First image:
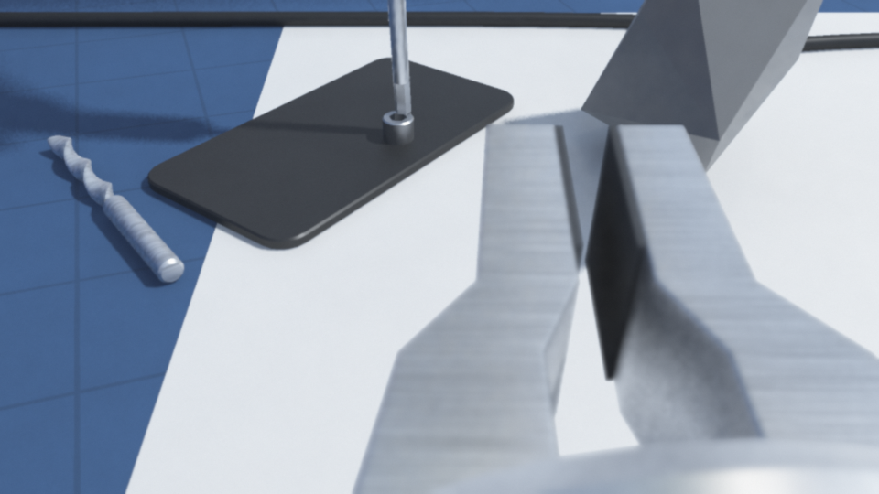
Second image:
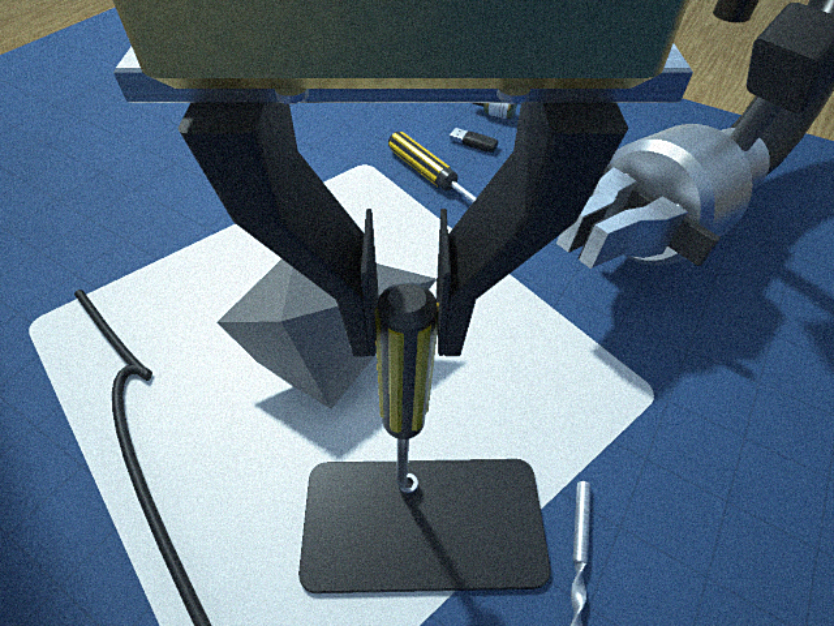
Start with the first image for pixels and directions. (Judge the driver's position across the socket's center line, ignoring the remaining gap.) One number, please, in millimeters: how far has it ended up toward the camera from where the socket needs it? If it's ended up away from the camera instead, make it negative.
-2.7 mm
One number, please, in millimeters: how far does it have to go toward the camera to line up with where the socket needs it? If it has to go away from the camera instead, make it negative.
+2.7 mm
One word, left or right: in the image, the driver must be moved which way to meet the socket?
left
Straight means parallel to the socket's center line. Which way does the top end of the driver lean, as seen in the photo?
Left
